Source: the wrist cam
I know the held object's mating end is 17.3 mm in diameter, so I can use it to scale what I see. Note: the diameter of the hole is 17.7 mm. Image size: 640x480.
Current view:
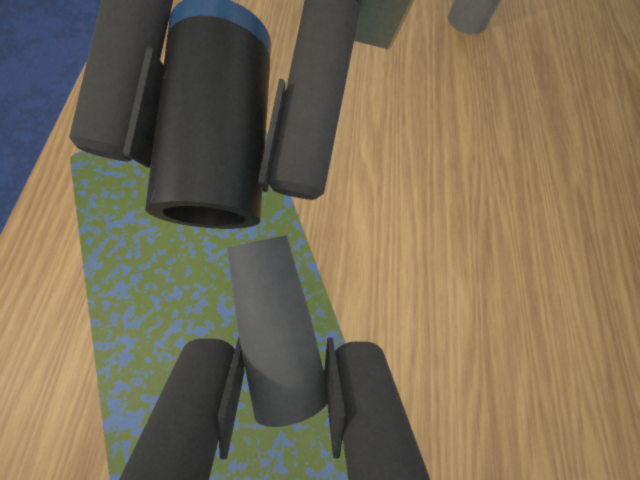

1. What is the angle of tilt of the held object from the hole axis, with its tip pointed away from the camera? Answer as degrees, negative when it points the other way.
-7
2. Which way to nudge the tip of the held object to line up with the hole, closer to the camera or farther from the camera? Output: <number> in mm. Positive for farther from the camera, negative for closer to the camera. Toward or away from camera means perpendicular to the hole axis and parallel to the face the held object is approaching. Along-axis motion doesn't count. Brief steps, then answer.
Tip at (257, 241), hole at (205, 217)
Gap along the axis ≈ 4.3 mm
Pushed straight in, it lands at (258, 224)
Its miss has a component of 2.5 px farther from the camera
Scale that way ≈ 0.96 px/mm
Offset = 2.5 / 0.96 = 2.6 mm
Final answer: -2.6
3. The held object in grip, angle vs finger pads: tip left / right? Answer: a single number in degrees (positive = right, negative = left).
-15
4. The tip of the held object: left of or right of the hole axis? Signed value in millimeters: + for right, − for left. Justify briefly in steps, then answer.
Tip at (257, 241), hole at (205, 217)
Gap along the axis ≈ 4.3 mm
Pushed straight in, it lands at (258, 224)
Its miss has a component of 53.1 px right
Scale that way ≈ 4.45 px/mm
Offset = 53.1 / 4.45 = 11.9 mm
Final answer: 11.9
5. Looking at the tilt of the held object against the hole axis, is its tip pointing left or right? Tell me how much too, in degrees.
Left, 16°
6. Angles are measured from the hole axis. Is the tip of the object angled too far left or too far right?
Too far left
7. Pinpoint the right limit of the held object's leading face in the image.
(286, 235)
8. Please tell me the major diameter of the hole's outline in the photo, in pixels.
84 px
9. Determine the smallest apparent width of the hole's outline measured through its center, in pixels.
18 px
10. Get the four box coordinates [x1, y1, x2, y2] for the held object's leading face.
[226, 235, 286, 248]
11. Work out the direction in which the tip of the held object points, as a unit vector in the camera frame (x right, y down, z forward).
[-0.21, -0.98, -0.01]
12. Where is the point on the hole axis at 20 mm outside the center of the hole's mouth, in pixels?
(197, 308)
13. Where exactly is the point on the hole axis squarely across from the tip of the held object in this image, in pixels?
(203, 235)
